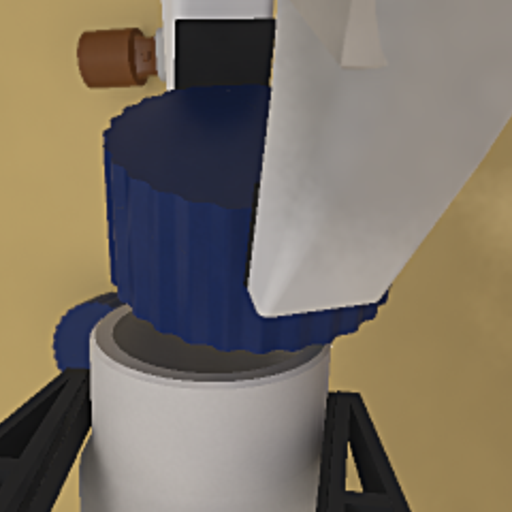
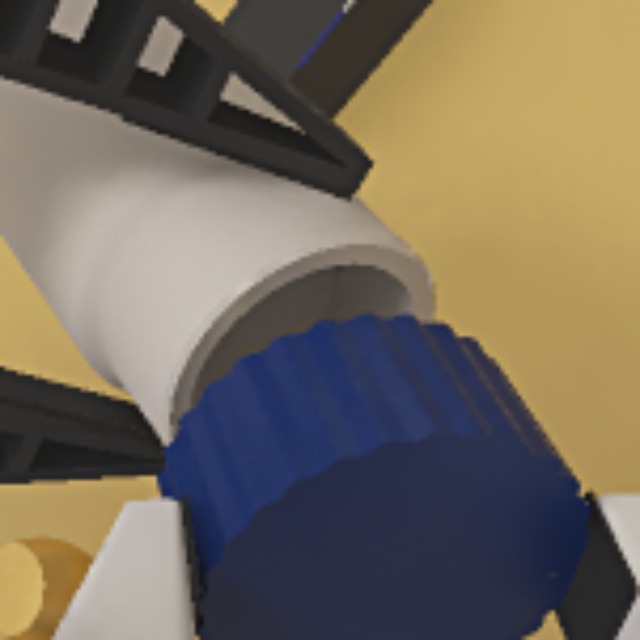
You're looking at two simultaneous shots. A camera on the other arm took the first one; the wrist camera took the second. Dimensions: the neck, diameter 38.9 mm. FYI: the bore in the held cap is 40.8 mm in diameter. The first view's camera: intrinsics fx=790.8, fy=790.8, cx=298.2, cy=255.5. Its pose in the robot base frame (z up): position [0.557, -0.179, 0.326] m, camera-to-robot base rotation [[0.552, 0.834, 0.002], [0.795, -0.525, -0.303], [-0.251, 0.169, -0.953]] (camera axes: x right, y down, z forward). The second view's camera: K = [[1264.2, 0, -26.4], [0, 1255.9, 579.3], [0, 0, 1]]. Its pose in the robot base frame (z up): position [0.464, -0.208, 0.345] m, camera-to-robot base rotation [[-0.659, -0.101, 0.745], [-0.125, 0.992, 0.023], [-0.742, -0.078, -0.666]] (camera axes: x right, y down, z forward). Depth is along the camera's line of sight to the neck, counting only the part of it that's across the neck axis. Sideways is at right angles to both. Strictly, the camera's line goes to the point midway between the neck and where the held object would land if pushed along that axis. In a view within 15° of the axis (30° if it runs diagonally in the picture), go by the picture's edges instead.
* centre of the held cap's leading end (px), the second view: (332, 464)
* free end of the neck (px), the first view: (212, 329)
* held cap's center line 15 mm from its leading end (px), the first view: (257, 181)
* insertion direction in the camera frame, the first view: [-0.05, 0.95, 0.30]
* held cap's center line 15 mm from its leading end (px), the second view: (371, 545)
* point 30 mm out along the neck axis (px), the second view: (437, 529)
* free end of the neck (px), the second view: (303, 372)
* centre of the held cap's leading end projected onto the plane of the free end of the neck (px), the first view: (250, 329)
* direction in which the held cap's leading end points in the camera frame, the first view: [-0.08, 0.85, 0.53]
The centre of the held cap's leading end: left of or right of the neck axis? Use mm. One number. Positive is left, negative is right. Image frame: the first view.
-6.1
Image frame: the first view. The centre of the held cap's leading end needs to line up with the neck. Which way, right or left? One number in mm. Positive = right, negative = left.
-6.1
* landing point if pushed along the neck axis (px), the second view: (288, 411)
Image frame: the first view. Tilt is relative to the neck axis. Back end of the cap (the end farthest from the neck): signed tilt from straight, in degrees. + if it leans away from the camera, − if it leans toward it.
-14°
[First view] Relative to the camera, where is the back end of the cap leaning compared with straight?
Toward the camera
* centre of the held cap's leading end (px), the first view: (252, 265)
